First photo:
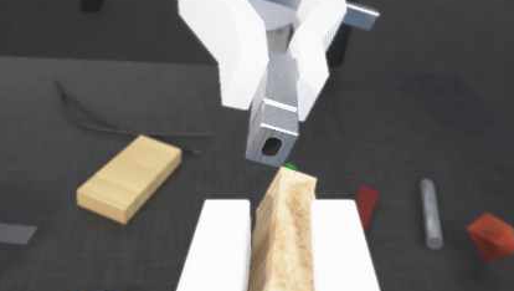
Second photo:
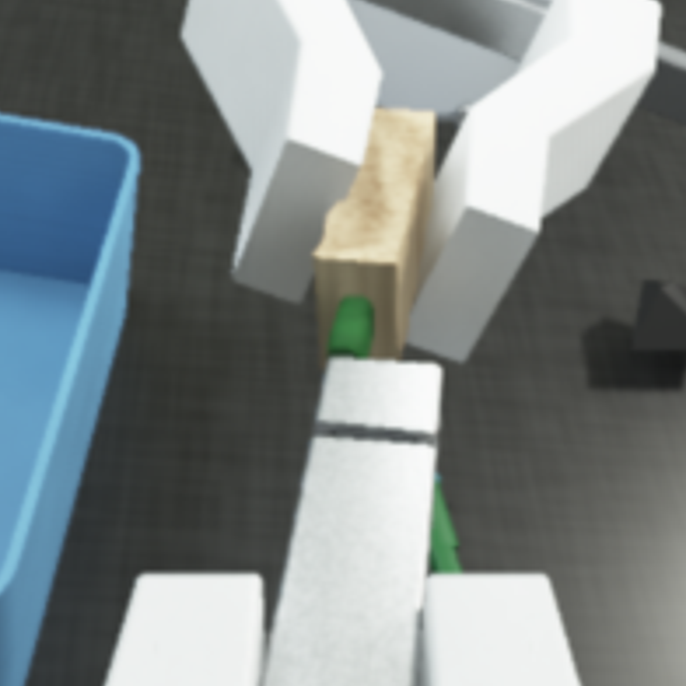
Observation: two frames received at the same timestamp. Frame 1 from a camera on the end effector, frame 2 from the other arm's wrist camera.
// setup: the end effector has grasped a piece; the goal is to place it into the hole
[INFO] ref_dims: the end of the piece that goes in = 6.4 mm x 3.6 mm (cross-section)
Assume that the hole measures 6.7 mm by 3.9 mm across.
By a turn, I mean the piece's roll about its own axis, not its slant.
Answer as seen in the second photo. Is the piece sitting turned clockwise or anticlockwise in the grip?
Anticlockwise
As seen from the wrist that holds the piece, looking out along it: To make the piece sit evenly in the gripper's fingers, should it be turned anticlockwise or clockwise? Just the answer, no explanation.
Anticlockwise
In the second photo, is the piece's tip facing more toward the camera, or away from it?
Toward
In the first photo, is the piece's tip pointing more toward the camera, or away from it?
Away
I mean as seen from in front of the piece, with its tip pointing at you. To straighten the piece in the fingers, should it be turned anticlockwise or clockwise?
Clockwise
